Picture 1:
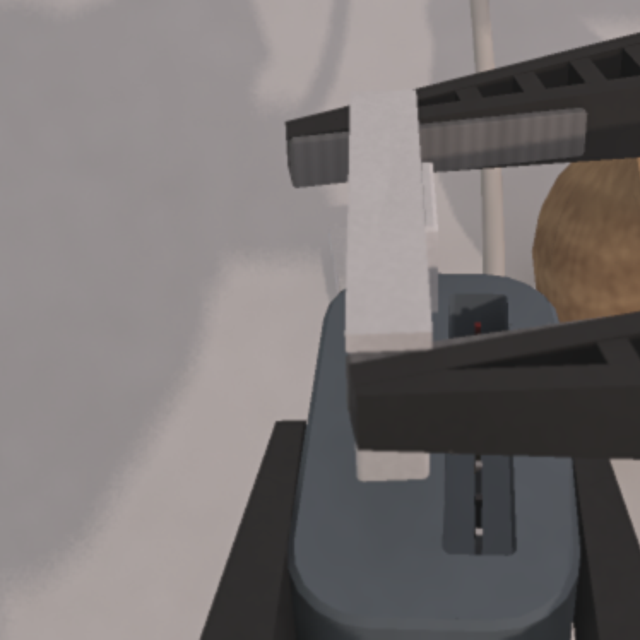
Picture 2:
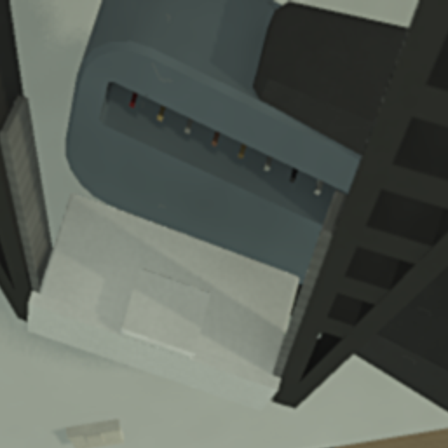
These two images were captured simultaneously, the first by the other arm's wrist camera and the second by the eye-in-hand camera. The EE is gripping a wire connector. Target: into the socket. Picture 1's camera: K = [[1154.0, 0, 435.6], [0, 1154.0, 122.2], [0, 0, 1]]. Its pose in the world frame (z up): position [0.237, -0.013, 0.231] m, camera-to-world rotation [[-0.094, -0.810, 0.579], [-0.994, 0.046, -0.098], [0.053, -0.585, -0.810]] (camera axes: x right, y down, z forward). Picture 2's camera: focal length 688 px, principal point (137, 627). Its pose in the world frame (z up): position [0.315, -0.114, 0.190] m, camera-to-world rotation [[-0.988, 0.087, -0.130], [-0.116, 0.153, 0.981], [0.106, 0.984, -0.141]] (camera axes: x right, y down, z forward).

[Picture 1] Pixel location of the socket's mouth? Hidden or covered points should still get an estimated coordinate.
(478, 408)
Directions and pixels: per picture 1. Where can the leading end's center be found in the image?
(389, 342)
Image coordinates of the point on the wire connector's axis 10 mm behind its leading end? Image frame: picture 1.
(387, 269)
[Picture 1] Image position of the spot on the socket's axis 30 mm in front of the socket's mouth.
(485, 186)
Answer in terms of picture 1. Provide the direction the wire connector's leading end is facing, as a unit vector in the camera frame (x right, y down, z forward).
[0.00, 0.84, 0.55]
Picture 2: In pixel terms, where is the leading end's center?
(183, 248)
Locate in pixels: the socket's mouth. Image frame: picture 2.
(225, 158)
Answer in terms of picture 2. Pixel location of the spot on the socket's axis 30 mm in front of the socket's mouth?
(173, 343)
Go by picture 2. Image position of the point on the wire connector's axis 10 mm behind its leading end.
(167, 305)
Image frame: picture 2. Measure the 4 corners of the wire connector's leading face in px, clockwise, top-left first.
(71, 190), (300, 275), (284, 301), (67, 222)
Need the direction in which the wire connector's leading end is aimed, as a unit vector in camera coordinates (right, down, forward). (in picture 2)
[0.26, -0.95, 0.16]
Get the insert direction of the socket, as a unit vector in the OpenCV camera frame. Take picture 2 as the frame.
[0.26, -0.95, 0.16]
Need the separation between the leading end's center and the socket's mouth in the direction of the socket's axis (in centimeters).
0.85
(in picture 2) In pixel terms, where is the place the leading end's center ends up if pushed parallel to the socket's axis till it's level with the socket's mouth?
(196, 202)
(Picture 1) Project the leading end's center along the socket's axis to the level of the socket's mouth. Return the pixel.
(391, 398)
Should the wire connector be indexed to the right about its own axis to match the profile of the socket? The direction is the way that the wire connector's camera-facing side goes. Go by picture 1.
No
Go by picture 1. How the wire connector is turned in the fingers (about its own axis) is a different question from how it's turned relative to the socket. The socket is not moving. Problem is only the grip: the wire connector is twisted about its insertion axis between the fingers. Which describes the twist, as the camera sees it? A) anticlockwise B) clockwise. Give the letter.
B
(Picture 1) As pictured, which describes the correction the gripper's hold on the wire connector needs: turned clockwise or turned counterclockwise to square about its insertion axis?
It needs to be turned counterclockwise.
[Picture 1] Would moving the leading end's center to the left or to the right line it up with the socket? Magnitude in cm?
0.95 cm right
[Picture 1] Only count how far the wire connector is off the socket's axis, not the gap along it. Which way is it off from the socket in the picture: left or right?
Left
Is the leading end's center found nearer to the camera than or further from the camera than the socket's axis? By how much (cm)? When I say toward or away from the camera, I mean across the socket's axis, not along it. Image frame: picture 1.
0.14 cm further
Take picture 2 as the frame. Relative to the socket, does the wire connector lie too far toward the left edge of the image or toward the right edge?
It lies too far toward the left edge.
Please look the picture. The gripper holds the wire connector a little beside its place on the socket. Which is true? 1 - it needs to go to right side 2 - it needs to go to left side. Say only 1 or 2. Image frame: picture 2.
1
